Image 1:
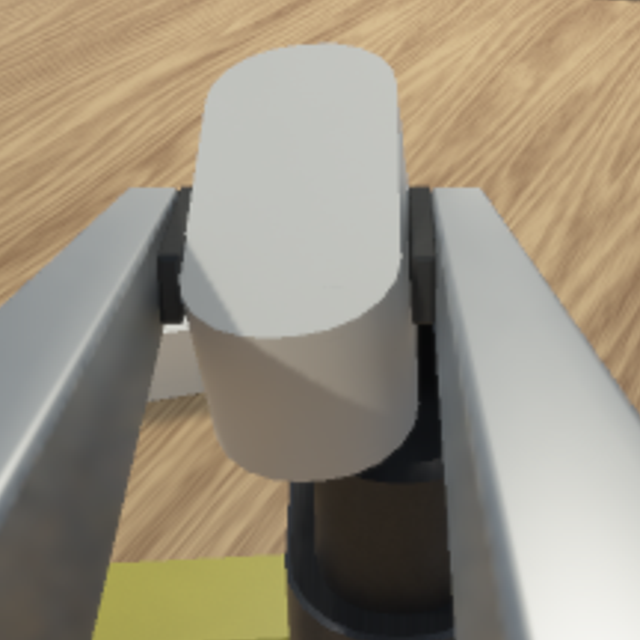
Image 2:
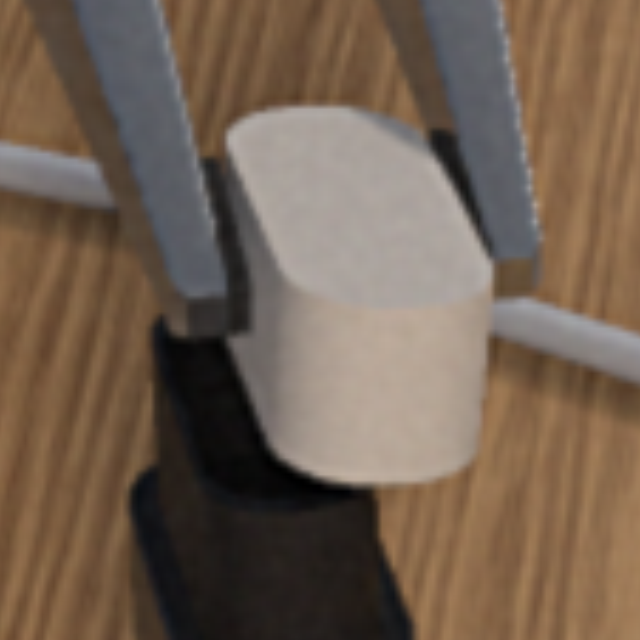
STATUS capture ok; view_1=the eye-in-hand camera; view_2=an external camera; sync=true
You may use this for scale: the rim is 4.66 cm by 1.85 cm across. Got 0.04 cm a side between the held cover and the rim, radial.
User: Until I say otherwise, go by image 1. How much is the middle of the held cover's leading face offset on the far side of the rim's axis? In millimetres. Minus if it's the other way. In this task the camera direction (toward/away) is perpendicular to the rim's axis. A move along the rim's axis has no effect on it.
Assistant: 1

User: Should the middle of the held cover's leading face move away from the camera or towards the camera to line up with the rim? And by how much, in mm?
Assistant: Towards, 1 mm

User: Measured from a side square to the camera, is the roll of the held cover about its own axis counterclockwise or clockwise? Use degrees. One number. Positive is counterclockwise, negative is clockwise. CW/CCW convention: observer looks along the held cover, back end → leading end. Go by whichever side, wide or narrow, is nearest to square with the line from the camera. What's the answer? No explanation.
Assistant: -8

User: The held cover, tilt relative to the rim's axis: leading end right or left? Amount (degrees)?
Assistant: Right, 6 degrees

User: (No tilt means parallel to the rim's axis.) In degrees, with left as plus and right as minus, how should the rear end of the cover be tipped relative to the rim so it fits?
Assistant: -6°

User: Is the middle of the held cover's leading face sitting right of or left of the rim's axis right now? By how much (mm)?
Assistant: Left, 9 mm

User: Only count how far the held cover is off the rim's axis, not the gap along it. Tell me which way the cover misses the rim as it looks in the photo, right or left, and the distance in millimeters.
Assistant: Left, 9 millimeters

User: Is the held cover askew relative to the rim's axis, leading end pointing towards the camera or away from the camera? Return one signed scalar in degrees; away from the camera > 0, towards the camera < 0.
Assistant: 2

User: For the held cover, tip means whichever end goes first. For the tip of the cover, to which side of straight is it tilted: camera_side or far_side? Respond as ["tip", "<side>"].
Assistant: ["tip", "far_side"]
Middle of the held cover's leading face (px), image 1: [319, 314]
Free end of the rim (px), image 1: [398, 331]
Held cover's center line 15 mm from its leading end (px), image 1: [301, 210]
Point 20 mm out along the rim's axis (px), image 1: [400, 185]
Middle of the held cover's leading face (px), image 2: [343, 375]
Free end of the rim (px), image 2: [260, 399]
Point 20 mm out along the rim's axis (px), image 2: [252, 231]
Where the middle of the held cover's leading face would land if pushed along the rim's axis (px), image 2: [344, 391]
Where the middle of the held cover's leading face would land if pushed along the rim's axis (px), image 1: [320, 327]
